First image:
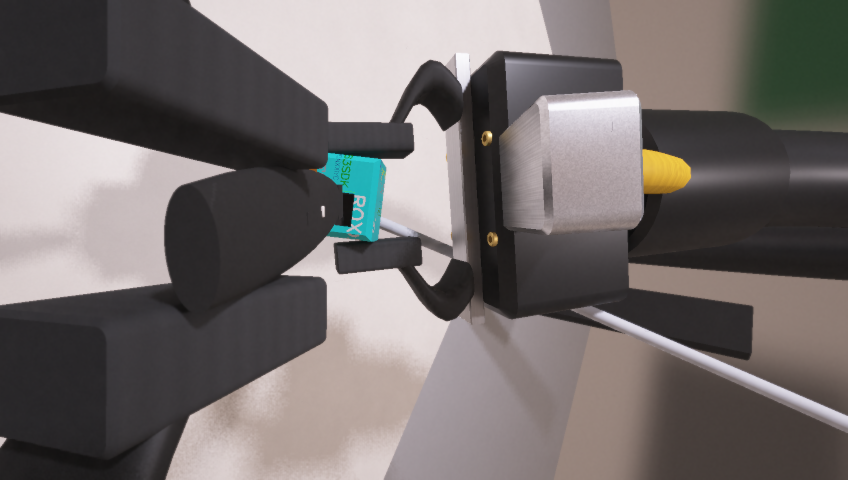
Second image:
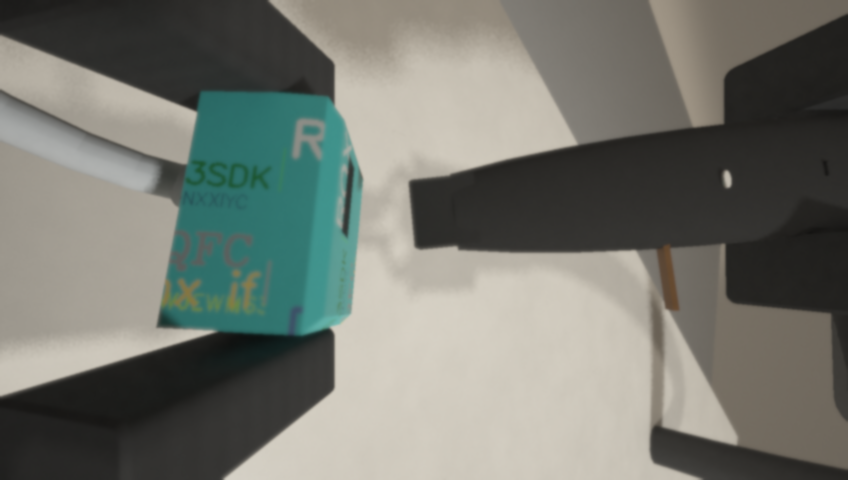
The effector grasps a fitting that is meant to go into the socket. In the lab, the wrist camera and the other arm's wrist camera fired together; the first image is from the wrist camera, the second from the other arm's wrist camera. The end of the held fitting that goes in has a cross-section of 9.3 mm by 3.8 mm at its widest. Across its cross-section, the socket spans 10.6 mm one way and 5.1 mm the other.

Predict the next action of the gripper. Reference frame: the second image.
Swing the fitting's rear end 9.8° toward the bottom of the picture and 5.2° to the far side, pivoting on its tip. Twist it 6.3° clockwise, as seen from its rear end. Move the fitting 1.9 mm toward the top of the picture. Then push it straight in.
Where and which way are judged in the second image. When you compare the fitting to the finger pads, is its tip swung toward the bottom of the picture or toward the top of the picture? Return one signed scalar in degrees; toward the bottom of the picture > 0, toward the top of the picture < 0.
+8.8
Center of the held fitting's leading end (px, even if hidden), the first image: [336, 200]
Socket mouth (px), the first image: [344, 209]
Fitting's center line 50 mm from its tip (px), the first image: [287, 217]
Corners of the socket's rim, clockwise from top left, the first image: [338, 192], [354, 193], [350, 227], [335, 225]
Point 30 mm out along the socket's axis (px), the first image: [313, 199]
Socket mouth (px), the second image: [348, 197]
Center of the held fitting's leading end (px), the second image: [412, 216]
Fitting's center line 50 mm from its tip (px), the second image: [796, 175]
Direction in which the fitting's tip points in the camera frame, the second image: [-0.99, 0.10, 0.06]
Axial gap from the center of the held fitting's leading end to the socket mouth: 8.9 mm
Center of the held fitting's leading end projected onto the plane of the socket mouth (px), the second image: [347, 212]
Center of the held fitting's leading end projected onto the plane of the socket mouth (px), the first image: [344, 203]
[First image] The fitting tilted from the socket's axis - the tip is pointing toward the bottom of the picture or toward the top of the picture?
Up
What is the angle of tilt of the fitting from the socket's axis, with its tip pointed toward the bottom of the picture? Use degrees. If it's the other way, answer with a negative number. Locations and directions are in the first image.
-8.9
